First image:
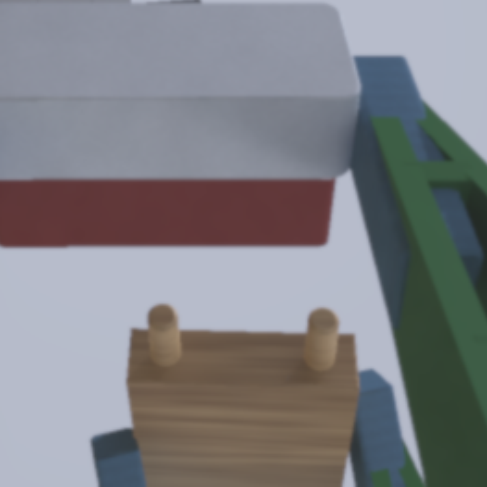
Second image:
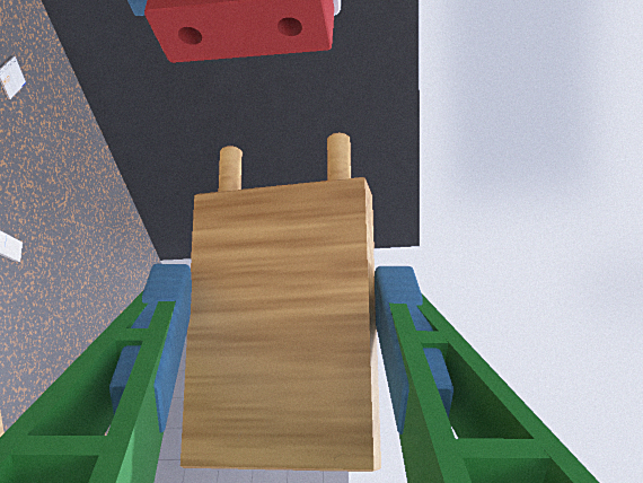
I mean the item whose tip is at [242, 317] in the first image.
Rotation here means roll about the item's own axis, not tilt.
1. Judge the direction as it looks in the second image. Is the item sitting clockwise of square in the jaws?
no
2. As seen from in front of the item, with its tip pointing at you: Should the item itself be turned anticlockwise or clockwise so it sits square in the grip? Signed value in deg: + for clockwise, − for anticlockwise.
-16
